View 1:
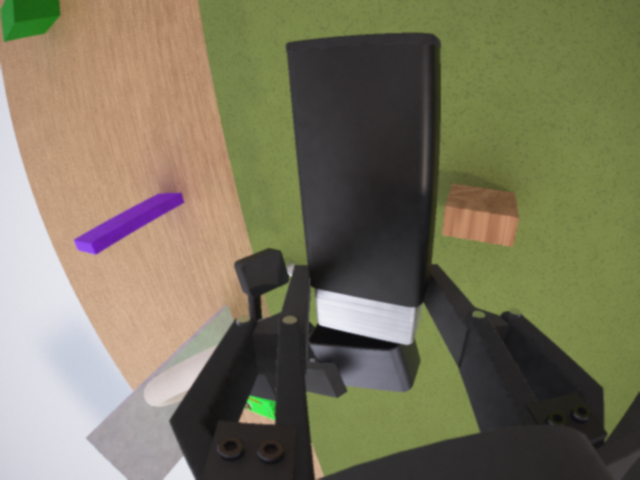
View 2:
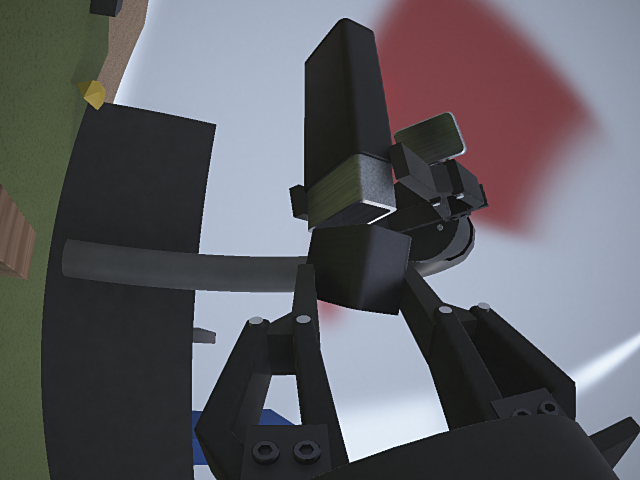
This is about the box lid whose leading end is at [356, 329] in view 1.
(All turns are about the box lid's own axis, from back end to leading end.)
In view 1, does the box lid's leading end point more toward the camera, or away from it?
Toward
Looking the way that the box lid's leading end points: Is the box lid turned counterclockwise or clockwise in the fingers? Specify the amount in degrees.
Clockwise, 26°
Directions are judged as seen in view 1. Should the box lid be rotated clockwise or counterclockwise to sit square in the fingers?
Clockwise
